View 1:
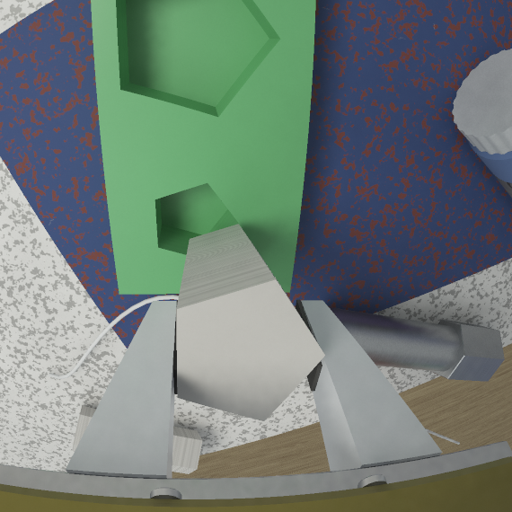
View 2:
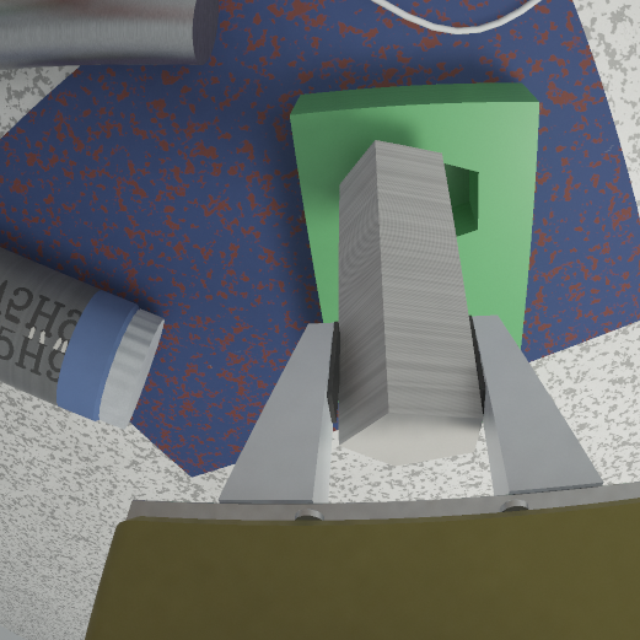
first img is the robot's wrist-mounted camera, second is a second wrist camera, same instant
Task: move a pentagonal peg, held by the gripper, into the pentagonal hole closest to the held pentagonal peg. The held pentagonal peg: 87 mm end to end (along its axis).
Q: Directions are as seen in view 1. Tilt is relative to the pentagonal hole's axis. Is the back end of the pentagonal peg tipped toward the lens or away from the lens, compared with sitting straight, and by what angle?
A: Toward the lens, 18.6°
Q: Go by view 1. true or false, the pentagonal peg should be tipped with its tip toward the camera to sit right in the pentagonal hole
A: true
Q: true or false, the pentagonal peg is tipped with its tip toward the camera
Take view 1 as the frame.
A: false
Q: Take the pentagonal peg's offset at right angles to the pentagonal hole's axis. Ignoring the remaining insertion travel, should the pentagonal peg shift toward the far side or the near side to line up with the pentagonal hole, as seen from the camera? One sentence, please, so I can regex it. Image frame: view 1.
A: It should shift toward the near side.
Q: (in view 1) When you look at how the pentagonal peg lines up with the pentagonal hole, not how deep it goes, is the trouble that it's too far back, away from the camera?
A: Yes
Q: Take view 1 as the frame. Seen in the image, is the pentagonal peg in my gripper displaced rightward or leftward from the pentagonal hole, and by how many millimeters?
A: Rightward, 11.7 mm
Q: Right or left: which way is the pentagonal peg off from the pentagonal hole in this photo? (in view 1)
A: It's off to the right.
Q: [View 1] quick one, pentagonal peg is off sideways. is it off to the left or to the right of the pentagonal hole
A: to the right
